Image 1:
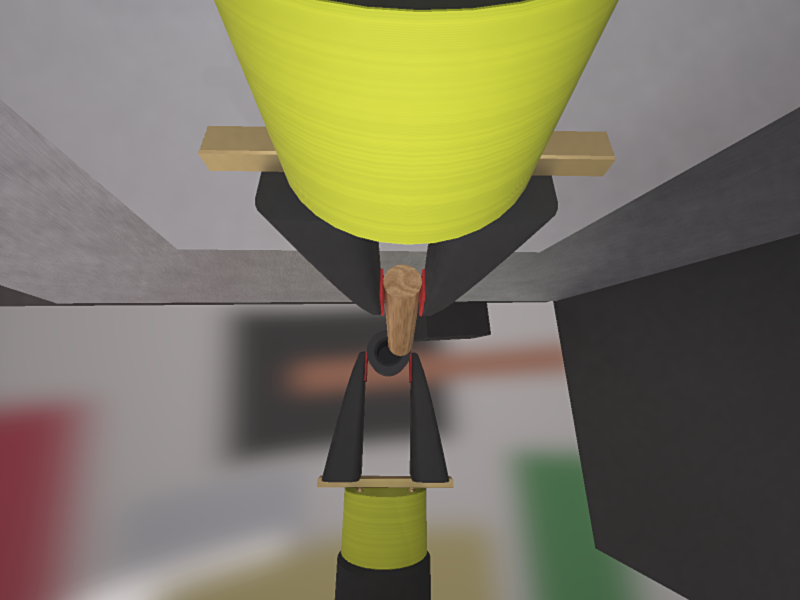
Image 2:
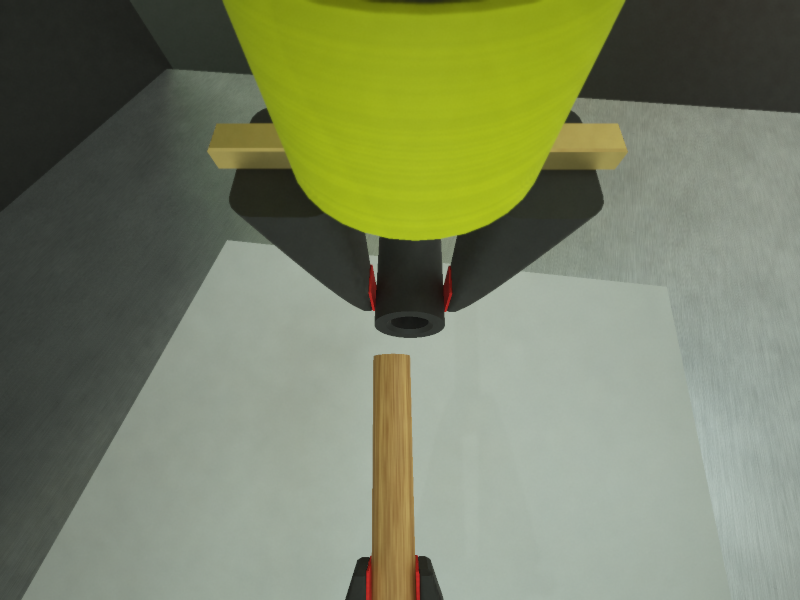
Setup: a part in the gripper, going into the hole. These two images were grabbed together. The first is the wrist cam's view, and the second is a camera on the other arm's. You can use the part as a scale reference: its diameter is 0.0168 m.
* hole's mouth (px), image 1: (388, 351)
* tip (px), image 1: (400, 344)
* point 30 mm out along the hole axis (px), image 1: (389, 346)
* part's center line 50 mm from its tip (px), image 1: (401, 318)
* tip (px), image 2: (391, 356)
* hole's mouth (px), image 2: (409, 325)
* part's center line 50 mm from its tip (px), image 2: (392, 478)
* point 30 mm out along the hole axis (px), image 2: (409, 392)
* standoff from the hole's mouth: 13.4 mm
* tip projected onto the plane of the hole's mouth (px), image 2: (392, 328)
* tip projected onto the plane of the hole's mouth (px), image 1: (399, 346)

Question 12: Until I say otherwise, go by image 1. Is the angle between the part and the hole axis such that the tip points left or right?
right

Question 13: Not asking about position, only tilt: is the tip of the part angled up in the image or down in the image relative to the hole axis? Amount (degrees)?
down, 9°

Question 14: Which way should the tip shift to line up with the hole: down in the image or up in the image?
down

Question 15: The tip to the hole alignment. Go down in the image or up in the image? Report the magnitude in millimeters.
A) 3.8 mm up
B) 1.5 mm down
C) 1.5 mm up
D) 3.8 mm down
D

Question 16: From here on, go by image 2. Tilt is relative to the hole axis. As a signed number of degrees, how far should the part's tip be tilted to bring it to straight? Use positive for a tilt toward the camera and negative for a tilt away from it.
-9°

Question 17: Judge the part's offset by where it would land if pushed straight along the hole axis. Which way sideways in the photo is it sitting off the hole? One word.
left

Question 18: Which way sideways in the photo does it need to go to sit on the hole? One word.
right
